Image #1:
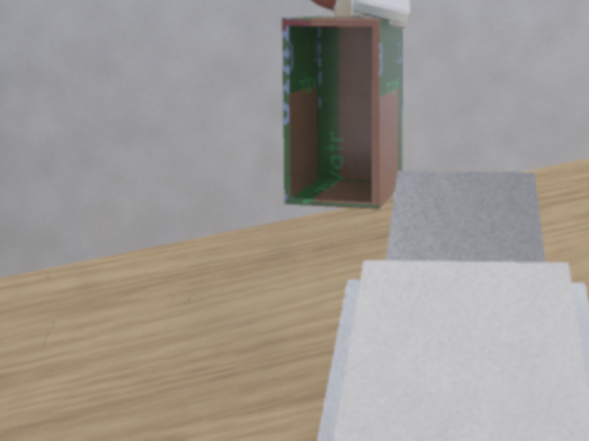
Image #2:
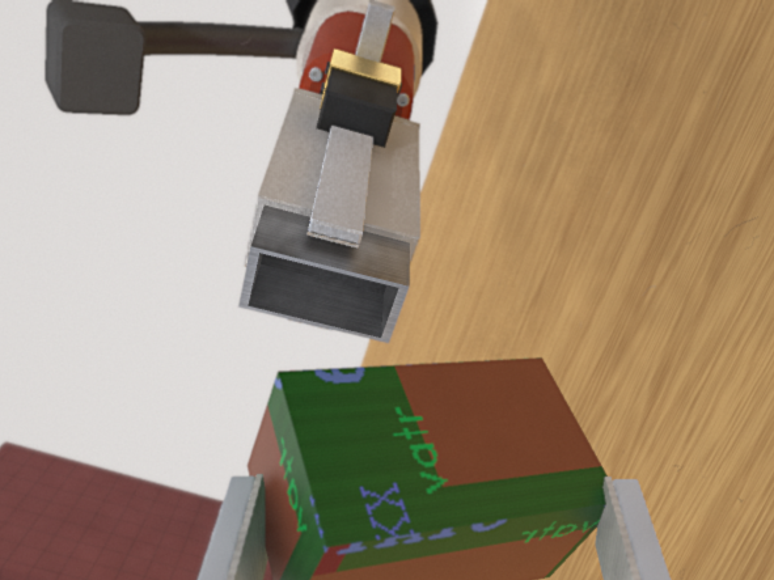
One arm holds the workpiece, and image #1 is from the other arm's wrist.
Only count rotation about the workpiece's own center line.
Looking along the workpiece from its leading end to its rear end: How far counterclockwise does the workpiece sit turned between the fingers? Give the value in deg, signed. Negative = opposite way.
21

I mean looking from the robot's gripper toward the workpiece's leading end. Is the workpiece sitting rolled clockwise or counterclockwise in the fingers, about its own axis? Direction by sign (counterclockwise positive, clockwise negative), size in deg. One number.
-21

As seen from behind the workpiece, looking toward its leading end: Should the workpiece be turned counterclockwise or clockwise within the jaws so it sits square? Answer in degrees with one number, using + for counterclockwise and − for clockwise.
21

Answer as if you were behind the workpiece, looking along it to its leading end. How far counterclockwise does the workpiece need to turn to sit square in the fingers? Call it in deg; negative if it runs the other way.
21
